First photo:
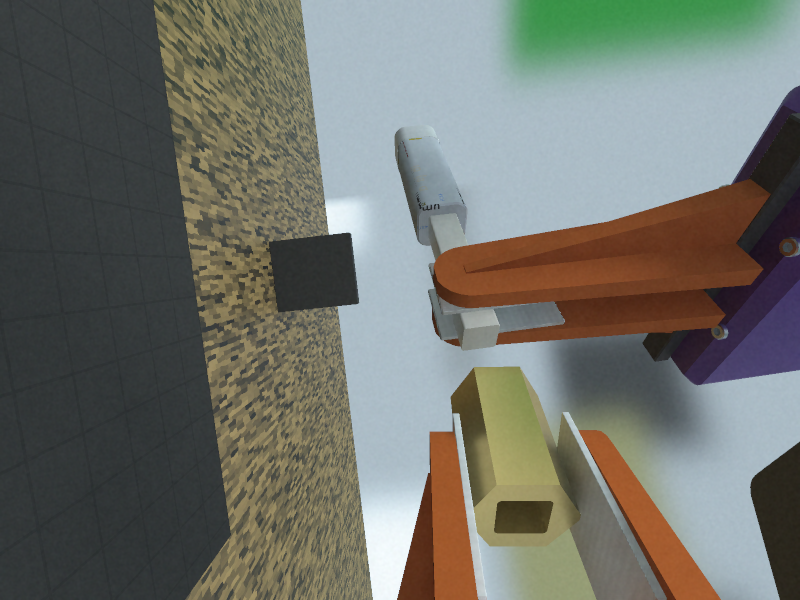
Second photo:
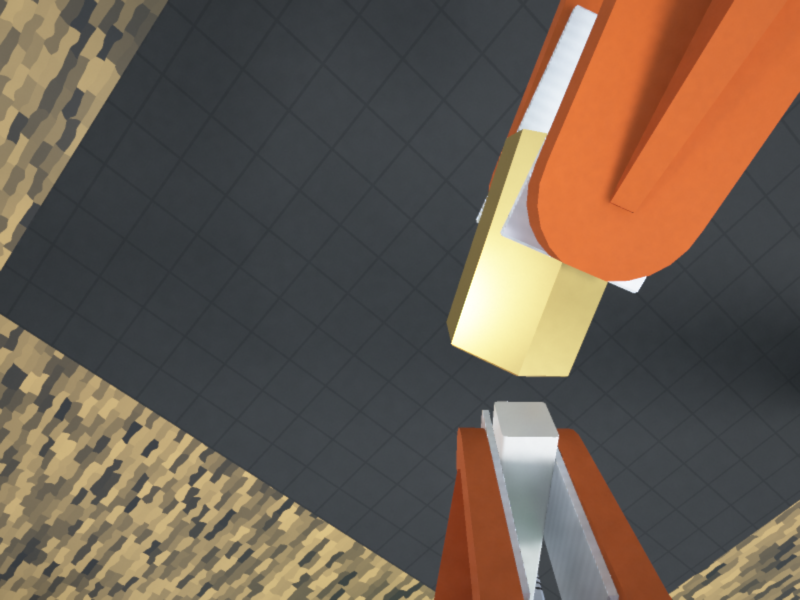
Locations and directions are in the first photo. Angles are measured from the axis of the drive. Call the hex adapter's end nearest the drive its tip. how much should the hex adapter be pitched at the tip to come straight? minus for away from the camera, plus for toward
+19°
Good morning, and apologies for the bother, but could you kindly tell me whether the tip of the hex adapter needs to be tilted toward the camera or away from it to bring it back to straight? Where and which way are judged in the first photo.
Toward
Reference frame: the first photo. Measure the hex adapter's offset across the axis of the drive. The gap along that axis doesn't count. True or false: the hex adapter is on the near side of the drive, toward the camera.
False
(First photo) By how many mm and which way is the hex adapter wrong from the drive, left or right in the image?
1.4 mm left
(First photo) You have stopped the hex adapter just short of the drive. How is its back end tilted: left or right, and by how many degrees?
Left, 3°
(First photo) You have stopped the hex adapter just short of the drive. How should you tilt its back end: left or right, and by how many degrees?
Right, 3°
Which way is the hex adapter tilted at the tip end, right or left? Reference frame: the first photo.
Right
